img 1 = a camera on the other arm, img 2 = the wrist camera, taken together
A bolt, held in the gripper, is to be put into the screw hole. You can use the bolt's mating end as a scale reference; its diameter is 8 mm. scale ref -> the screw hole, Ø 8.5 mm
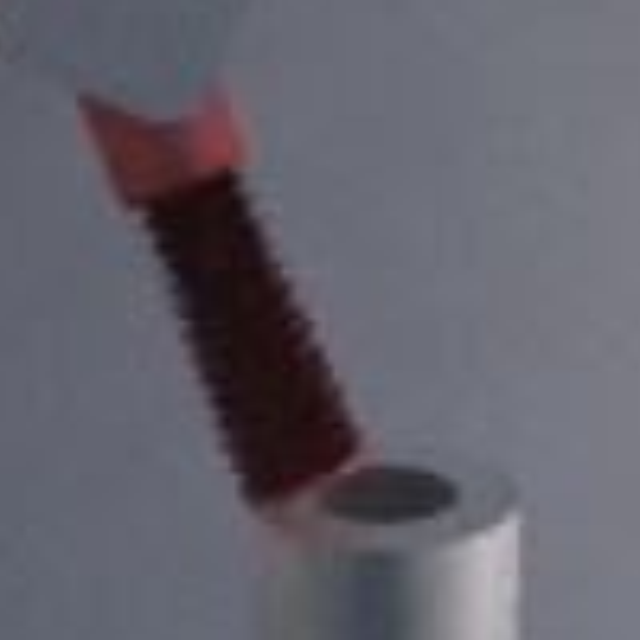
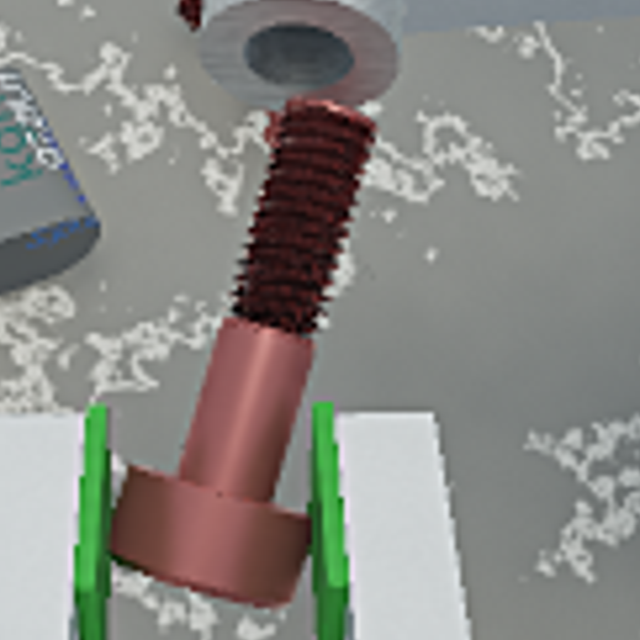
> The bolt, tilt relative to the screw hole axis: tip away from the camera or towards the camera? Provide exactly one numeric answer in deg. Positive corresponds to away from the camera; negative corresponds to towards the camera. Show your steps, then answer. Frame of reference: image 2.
If it were straight, the bolt would be seen about 55° from end-on
It's seen about 78° from end-on
Its tail end leans 78 - 55 = 23° away from the camera, so its tip points towards the camera
Answer: -23
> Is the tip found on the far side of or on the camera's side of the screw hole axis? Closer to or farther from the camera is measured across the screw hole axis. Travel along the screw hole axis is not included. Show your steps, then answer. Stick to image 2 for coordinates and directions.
Image 2: tip at [332, 113], screw hole at [298, 57]
Image 1: tip at [307, 481], screw hole at [383, 493]
Let g be the gap along the axis, d the offset away from image 2's camera, and s the offset to the right in image 2
s ≈ 3.1 mm
In image 2 it looks 4.1 mm out along the axis: 0.8 g + 0.59 d - 0.01 s = 4.1
In image 1 it looks -4.2 mm across the axis (right is positive): -1.0 d - 0.02 s = -4.2
Solving: g = 2.1 mm, d = 4.1 mm
Answer: Far side
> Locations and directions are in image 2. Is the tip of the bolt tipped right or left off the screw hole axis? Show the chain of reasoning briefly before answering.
Tip at [332, 113]
30 mm back along its center line: [225, 484]
If it were straight, that would be at [298, 470]
The difference has a component of 72.7 px left
At about 13.7 px/mm, that's 72.7 / 13.7 = 5.3 mm
Its tail end leans asin(5.3 / 30) = 10° that way, so its tip points right
Answer: Right
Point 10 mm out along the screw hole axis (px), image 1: [383, 327]
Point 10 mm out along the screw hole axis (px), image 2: [286, 166]
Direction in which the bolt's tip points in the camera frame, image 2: [0.28, -0.96, 0.08]
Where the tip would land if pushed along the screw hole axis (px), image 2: [334, 92]
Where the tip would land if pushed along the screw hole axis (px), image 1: [308, 514]
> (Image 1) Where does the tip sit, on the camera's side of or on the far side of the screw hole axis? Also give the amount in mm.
Camera's side, 2.9 mm
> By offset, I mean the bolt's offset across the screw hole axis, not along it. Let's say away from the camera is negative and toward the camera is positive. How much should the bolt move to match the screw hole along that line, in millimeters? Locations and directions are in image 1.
-2.9 mm
